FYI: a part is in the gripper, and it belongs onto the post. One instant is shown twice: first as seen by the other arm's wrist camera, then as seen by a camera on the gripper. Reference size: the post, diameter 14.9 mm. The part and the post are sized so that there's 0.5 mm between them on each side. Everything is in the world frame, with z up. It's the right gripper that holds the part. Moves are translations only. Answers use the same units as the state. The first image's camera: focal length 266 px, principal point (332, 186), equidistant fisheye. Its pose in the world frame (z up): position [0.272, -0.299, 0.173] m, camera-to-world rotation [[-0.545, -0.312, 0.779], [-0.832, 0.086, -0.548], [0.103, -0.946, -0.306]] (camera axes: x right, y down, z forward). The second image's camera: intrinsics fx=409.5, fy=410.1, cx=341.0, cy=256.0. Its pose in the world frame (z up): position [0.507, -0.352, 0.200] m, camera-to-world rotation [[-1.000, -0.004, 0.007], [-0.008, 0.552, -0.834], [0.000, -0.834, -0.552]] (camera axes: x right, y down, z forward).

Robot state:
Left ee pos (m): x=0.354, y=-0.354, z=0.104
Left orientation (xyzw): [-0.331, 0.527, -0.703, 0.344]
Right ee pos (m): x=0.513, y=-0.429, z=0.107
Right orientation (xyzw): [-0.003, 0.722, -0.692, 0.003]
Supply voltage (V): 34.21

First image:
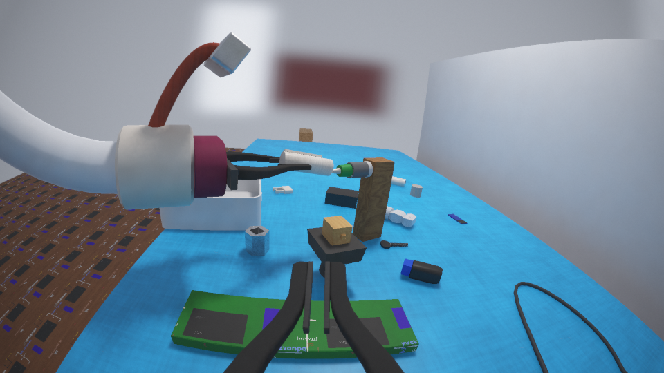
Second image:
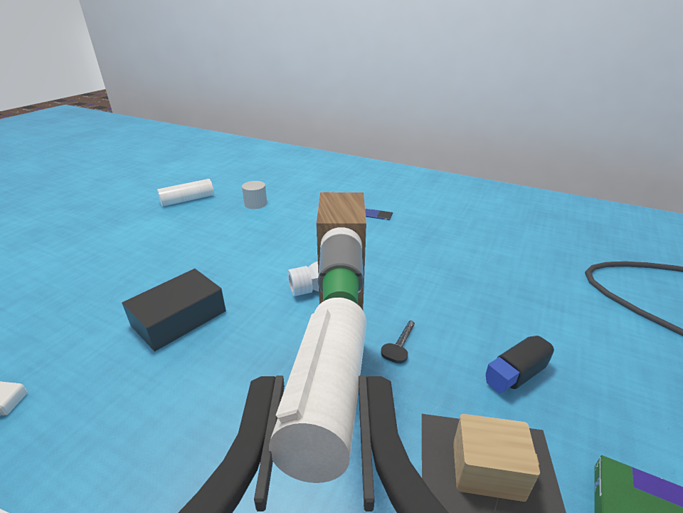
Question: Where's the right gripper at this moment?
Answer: x=0.513, y=-0.429, z=0.107
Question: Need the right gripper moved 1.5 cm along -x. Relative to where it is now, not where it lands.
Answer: x=-0.015, y=0.000, z=0.000
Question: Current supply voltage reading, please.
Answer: 34.21 V
